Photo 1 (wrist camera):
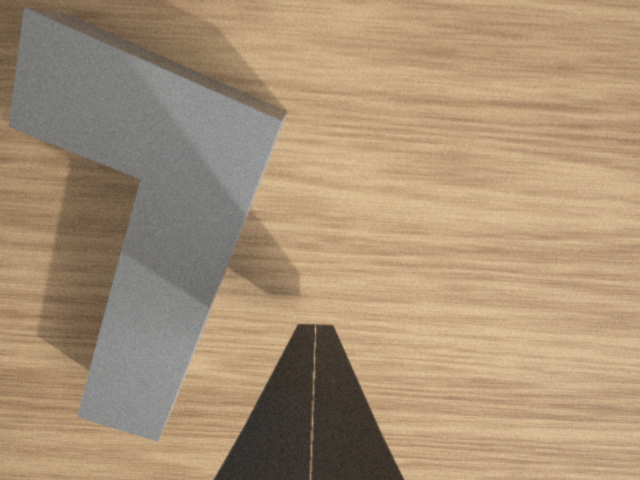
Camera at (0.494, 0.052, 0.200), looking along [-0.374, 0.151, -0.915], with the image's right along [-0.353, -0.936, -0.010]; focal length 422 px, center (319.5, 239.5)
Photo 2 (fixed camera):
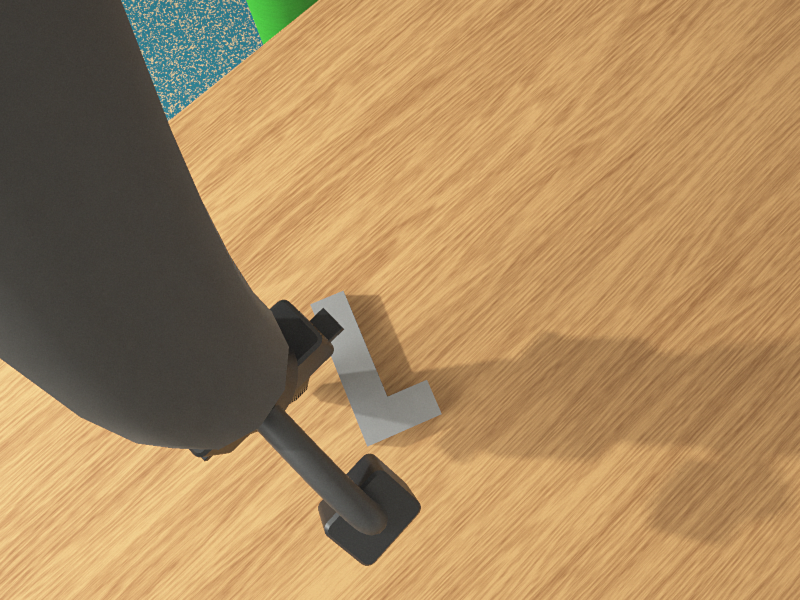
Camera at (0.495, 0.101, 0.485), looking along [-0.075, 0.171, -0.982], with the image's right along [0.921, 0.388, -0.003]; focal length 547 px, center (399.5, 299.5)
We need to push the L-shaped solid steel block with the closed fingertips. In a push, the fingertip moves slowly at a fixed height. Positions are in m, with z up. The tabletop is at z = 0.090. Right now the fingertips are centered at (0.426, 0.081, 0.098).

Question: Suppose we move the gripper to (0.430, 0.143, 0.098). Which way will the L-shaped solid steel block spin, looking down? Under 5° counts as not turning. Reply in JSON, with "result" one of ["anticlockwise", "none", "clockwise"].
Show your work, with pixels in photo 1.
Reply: The push goes from (315, 331) to (123, 378).
In photo 1, it goes mostly left.
The center of mass is at (159, 243).
The push's line passes below the center of mass.
Pushing left, below the center of mass, turns it clockwise.
Answer: {"result": "clockwise"}

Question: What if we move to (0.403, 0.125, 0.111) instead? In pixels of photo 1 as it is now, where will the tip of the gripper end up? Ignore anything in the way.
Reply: (204, 457)

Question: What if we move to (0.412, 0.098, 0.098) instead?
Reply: (278, 382)
